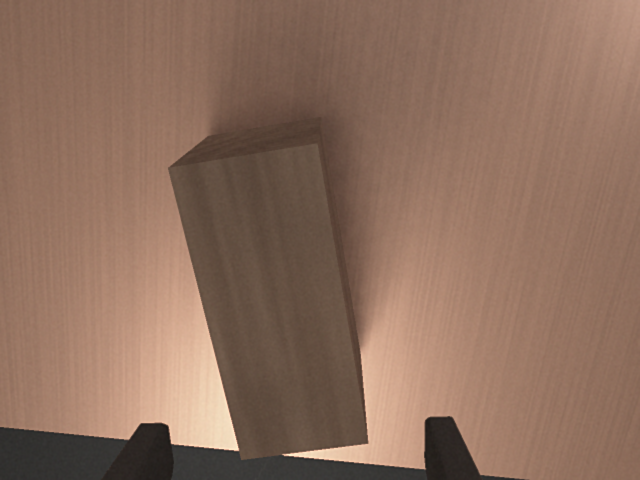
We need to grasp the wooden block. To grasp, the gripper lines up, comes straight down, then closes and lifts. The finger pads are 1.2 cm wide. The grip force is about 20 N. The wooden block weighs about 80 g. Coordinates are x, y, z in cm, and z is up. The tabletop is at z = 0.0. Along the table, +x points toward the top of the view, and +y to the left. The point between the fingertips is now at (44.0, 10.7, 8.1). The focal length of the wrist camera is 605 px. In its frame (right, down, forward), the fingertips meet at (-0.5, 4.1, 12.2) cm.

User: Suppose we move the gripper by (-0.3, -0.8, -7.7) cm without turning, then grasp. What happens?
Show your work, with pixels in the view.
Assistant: Open fingertips: (257, 299) and (415, 294)
Their height above the table: 0.3 cm
Way in: a finger hits the wooden block at (233, 352).
Answer: A finger hits the wooden block on the way in.
